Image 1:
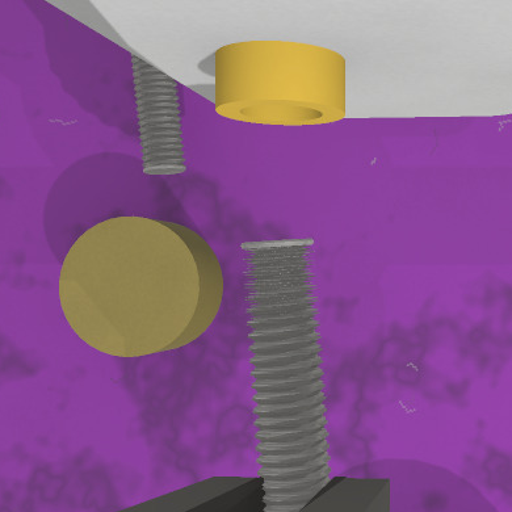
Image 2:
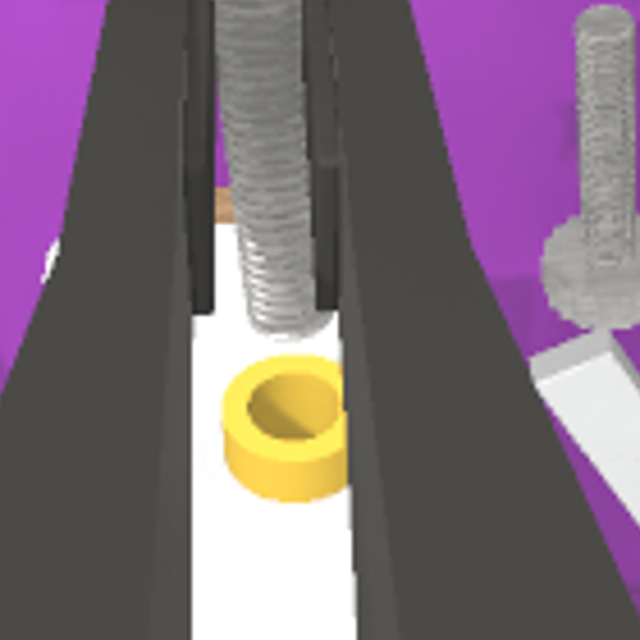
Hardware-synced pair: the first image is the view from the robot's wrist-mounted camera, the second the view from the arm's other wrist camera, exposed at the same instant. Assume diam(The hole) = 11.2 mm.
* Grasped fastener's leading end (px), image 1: [277, 240]
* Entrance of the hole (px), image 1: [281, 113]
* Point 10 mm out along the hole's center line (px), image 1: [282, 185]
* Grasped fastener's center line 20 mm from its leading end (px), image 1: [288, 386]
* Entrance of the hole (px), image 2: [294, 406]
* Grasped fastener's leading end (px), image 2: [291, 313]
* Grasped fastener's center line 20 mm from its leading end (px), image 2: [275, 168]
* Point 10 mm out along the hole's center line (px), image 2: [292, 347]
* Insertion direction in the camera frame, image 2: [0.03, 0.83, 0.55]
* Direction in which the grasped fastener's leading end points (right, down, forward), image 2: [0.09, 0.86, 0.51]
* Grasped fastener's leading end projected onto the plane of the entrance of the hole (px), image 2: [295, 420]
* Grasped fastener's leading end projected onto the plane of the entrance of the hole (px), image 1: [276, 109]
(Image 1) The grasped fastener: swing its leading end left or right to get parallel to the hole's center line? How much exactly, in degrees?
3.7° right
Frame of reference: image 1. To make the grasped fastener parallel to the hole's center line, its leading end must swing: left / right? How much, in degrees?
3.7° right
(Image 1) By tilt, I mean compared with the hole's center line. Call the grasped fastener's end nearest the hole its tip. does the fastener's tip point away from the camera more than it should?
no
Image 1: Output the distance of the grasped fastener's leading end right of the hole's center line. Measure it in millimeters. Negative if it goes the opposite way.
-0.7
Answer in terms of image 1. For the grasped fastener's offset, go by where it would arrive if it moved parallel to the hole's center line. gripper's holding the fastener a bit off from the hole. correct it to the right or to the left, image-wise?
to the right
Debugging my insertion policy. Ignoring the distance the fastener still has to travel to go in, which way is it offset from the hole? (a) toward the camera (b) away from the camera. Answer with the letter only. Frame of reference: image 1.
a
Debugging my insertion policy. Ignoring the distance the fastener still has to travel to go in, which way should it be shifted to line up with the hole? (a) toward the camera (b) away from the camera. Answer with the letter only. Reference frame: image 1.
b
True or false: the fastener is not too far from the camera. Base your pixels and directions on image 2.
True
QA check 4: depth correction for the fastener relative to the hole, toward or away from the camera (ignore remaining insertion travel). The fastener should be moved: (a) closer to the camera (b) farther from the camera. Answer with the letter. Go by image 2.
b
